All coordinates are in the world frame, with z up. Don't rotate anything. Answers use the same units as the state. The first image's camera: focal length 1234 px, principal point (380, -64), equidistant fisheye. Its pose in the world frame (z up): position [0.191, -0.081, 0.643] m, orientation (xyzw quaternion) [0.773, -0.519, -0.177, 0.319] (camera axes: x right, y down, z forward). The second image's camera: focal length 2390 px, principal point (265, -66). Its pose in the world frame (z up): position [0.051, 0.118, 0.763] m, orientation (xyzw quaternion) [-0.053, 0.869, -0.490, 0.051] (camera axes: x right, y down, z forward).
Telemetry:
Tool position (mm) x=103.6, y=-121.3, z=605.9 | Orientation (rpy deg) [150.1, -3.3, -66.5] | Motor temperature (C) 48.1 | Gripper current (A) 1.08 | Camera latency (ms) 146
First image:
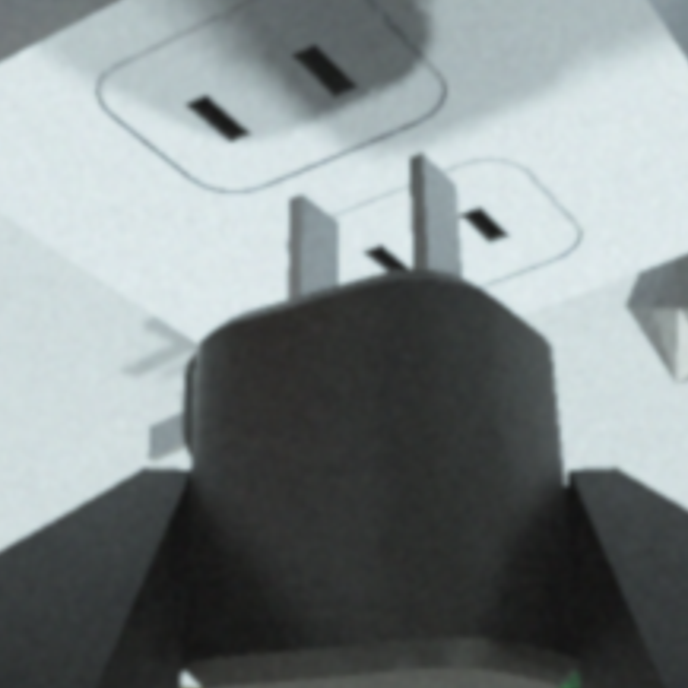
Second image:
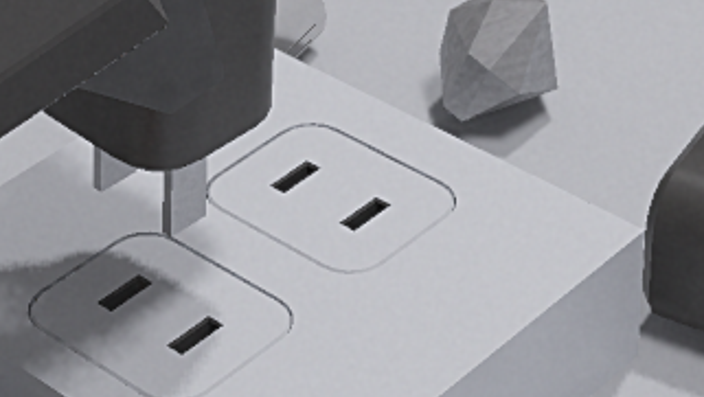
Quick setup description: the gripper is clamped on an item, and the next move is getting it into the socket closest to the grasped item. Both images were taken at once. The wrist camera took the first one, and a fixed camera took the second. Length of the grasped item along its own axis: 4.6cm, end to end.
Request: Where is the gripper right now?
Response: x=103.6, y=-121.3, z=605.9
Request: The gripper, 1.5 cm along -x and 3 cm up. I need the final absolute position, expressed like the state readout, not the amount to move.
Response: x=88.6, y=-121.3, z=635.9
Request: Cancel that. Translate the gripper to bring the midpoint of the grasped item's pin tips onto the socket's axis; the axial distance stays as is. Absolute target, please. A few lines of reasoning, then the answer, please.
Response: Now at x=103.6, y=-121.3, z=605.9
Move by x=-2.4, y=9.1, z=0.0
x: 103.6 - 2.4 = 101.2
y: -121.3 + 9.1 = -112.2
z: 605.9 + 0.0 = 605.9
=> x=101.2, y=-112.2, z=605.9
